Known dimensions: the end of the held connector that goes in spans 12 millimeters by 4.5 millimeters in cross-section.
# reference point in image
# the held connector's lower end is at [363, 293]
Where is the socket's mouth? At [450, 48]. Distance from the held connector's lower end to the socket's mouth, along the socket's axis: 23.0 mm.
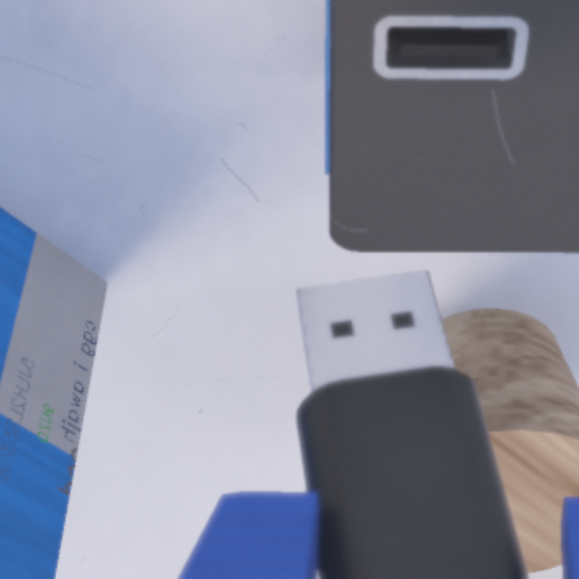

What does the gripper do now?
Swing the held connector's tail end 8° to the left, pivoting on its tip. Turn it 4° clockwise, as seen from its tail end. Shift the held connector 9.8 mm to the right and 9.7 mm nearer to the camera. Then guide it straight in.

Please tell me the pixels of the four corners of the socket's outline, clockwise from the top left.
[386, 25], [517, 27], [511, 69], [384, 68]

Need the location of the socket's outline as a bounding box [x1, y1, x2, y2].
[384, 25, 517, 69]

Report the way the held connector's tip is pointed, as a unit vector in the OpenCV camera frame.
[-0.17, -0.67, 0.72]

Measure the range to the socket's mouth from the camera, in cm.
12.4 cm

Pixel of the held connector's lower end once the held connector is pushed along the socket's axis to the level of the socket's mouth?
[359, 130]

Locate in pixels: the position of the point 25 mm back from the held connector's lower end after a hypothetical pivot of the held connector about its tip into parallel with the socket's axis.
[369, 537]
